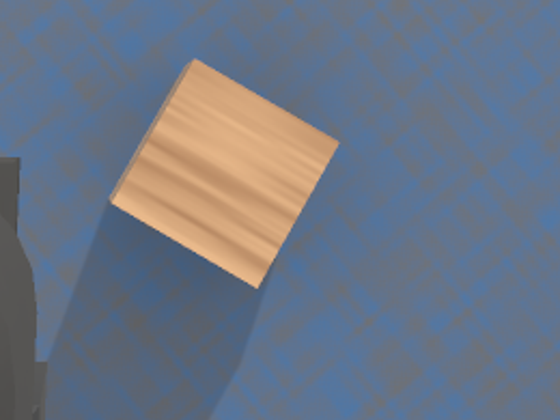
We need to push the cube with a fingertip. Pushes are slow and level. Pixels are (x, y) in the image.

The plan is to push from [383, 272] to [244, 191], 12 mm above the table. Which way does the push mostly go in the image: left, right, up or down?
left

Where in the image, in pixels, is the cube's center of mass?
[218, 171]

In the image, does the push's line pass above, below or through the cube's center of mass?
Through it

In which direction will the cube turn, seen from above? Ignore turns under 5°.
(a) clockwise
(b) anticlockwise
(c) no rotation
c
